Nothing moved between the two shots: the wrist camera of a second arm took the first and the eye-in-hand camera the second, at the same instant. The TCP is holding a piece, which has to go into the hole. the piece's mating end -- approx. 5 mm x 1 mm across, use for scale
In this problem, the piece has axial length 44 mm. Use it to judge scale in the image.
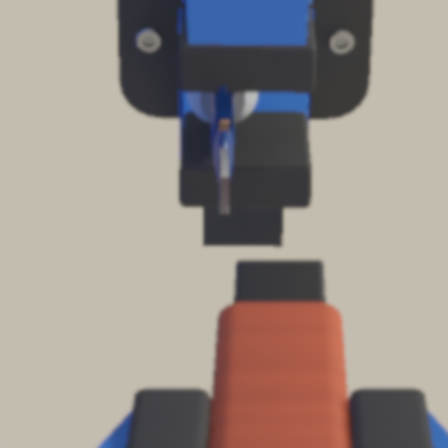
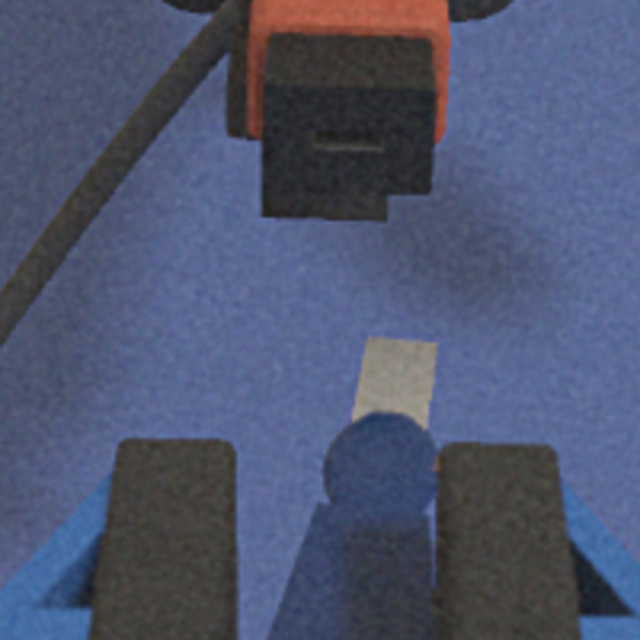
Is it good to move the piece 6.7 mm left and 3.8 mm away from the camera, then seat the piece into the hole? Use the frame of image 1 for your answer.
Not yet. That move goes the wrong way. Swing the piece's rear end 2.6 deg right and 7.4 deg toward the camera, pivoting on its tip. Move the piece 6.7 mm right and 3.8 mm away from the camera. Then push it straight in.
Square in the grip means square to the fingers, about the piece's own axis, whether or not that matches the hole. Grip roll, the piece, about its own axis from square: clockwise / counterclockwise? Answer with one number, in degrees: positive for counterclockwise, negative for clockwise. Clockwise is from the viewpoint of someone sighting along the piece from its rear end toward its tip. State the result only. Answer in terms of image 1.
0.2
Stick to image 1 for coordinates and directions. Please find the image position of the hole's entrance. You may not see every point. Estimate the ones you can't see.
(279, 311)
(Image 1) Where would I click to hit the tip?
(224, 195)
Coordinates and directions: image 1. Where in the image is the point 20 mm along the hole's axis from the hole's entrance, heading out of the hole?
(279, 210)
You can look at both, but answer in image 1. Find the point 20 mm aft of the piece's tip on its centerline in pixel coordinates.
(223, 132)
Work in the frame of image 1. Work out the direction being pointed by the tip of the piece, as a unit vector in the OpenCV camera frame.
[0.05, 0.24, -0.97]
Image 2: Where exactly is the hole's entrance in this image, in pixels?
(348, 140)
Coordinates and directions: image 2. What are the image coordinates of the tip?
(402, 345)
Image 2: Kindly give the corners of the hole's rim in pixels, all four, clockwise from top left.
(314, 132), (381, 134), (381, 148), (314, 146)
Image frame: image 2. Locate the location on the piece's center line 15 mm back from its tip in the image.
(377, 496)
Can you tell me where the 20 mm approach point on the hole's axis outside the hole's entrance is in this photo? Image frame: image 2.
(347, 292)
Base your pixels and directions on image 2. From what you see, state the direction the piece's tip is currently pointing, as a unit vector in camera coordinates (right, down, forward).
[0.14, -0.39, 0.91]
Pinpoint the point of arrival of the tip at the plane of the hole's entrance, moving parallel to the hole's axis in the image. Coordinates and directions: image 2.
(397, 215)
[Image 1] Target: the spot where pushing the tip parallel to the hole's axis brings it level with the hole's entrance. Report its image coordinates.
(218, 280)
